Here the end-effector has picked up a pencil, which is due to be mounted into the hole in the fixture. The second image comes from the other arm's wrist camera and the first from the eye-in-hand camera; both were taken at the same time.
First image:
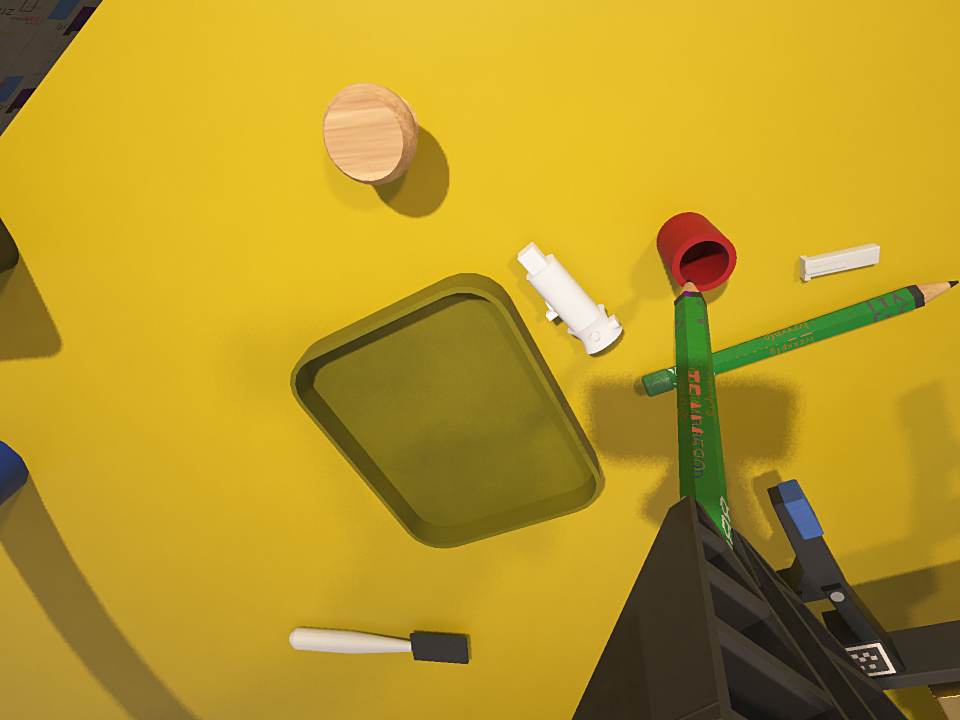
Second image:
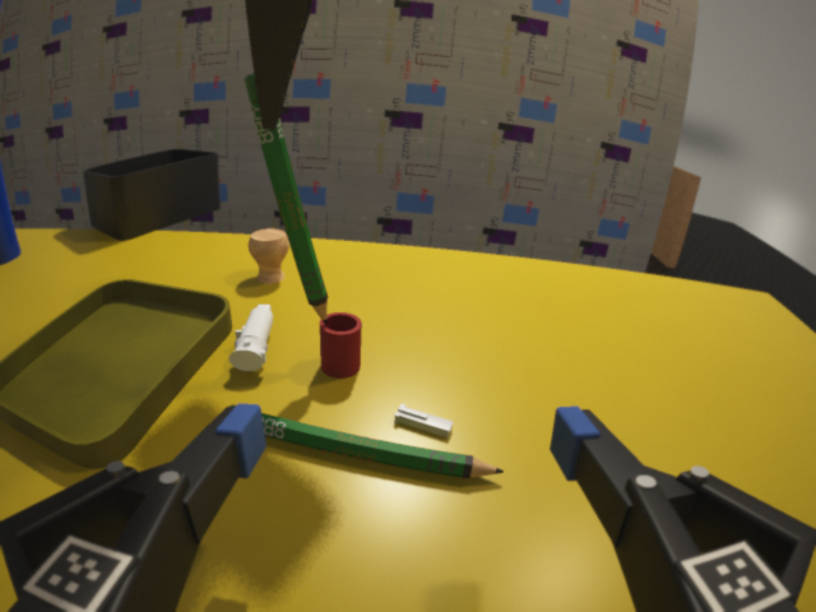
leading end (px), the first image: (688, 280)
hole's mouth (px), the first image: (704, 263)
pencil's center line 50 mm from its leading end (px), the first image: (695, 375)
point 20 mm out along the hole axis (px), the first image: (722, 286)
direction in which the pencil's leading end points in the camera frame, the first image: [0.26, -0.65, 0.71]
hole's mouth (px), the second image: (340, 322)
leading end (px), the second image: (326, 324)
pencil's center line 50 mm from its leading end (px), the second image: (297, 232)
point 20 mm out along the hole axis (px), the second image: (341, 287)
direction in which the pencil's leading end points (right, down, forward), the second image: [0.17, 0.84, 0.52]
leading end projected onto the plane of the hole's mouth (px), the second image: (326, 324)
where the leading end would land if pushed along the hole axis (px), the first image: (688, 280)
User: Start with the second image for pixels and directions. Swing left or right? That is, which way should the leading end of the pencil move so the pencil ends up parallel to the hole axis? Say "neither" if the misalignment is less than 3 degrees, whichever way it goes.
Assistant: left
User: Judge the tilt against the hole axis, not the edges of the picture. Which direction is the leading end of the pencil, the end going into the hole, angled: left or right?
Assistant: right
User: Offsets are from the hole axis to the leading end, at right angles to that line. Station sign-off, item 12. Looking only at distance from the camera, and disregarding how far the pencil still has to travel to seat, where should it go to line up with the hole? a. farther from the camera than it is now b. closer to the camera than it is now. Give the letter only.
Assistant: a
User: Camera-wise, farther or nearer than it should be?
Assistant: Nearer
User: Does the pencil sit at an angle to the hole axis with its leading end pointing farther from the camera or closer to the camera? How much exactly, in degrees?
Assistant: farther, 0.8 degrees
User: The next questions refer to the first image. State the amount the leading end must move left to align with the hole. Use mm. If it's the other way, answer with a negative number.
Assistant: -4.0
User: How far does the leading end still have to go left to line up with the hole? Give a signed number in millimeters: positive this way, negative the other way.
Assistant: -4.0
